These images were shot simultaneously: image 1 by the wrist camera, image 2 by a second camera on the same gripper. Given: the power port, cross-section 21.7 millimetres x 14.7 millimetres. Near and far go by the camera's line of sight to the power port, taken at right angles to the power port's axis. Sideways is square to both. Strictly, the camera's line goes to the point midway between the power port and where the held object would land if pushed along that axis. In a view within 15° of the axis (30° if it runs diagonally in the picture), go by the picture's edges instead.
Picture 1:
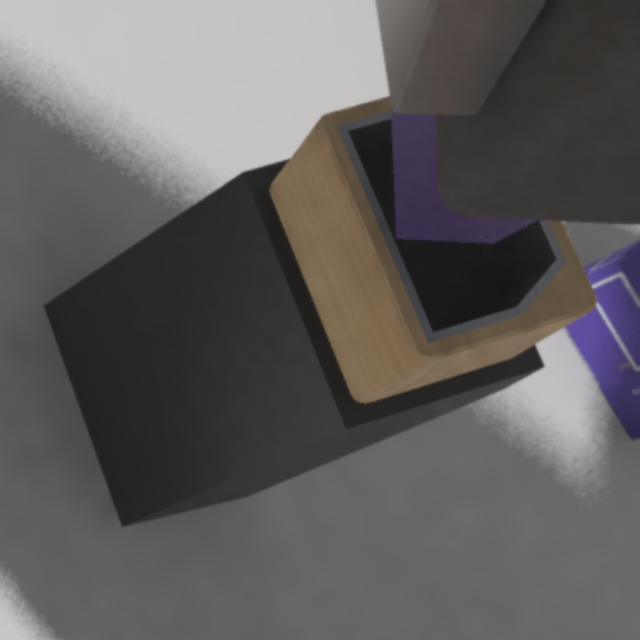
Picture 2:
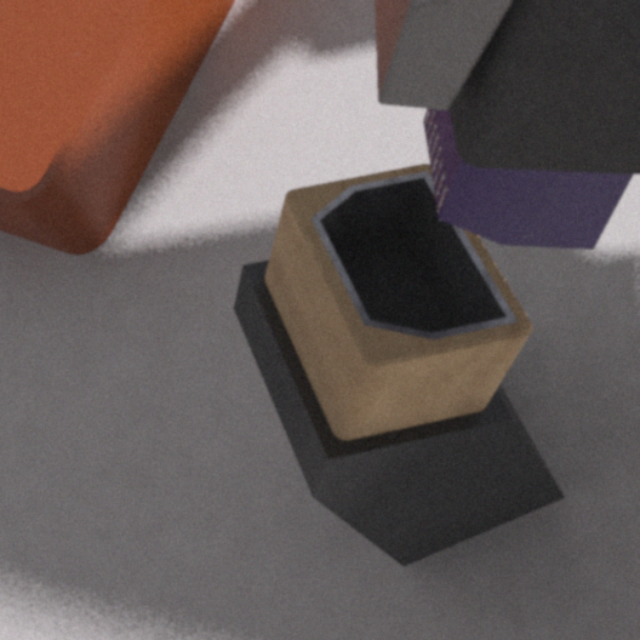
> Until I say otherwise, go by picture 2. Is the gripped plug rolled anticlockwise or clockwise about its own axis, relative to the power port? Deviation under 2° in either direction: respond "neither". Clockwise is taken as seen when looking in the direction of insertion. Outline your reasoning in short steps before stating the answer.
Across its leading end, its midline runs from (429, 170) to (571, 176)
Matched to the power port, that would run from (436, 185) to (563, 160)
So it's rolled about 19° clockwise
Answer: Clockwise

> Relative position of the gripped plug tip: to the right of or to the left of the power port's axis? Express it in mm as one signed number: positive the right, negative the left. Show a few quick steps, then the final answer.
Leading end at (500, 173), power port at (403, 256)
Gap along the axis ≈ 15.5 mm
Pushed straight in, it lands at (456, 266)
Its miss has a component of 52.1 px to the right
Scale that way ≈ 9.1 px/mm
Offset = 52.1 / 9.1 = 5.7 mm
Answer: +5.7

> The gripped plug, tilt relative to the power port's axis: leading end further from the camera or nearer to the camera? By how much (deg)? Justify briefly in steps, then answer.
If it were straight, the gripped plug would be seen about 47° from end-on
It's seen about 50° from end-on
Its tail end leans 50 - 47 = 3° further from the camera, so its leading end points nearer to the camera
Answer: Nearer, 3°

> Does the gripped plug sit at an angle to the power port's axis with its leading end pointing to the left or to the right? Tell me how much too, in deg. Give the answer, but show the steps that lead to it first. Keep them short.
Leading end at (500, 173)
10 mm back along its center line: (531, 96)
If it were straight, that would be at (534, 100)
The difference has a component of 4.8 px to the left
At about 11.09 px/mm, that's 4.8 / 11.09 = 0.4 mm
Its tail end leans asin(0.4 / 10) = 2° that way, so its leading end points to the right
Answer: Right, 2°
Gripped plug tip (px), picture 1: (469, 126)
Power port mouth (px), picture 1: (457, 209)
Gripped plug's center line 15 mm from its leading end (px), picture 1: (562, 49)
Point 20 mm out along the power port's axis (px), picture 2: (454, 130)
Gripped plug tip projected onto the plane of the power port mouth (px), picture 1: (399, 197)

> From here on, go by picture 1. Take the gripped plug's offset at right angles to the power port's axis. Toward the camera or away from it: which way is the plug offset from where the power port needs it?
Toward
